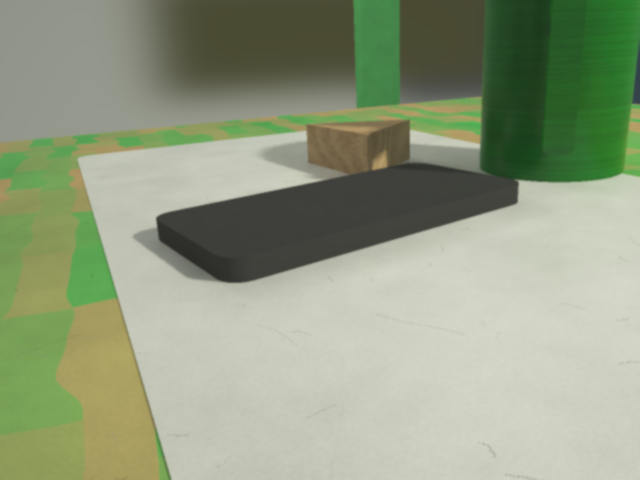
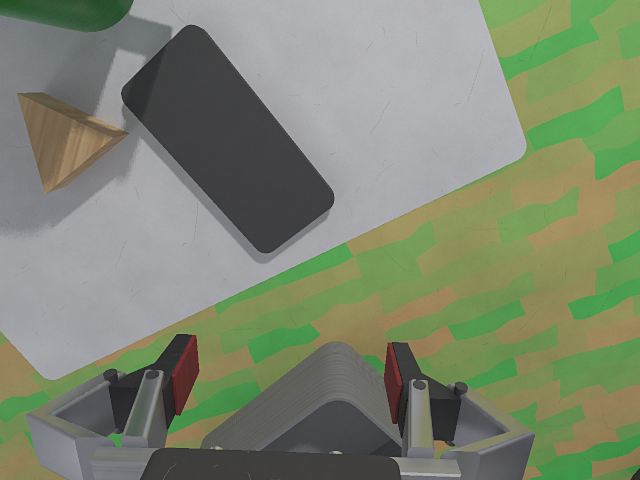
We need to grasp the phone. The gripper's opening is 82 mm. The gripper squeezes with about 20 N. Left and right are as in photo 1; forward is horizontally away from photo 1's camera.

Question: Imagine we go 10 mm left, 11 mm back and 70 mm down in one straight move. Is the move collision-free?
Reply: Yes
